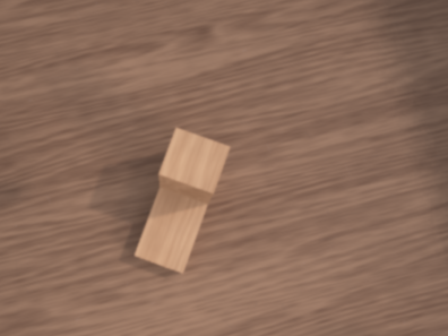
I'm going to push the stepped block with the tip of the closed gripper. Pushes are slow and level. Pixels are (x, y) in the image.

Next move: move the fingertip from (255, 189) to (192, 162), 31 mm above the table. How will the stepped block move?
It slides, and turns counterclockwise by about 25° (seen from above).
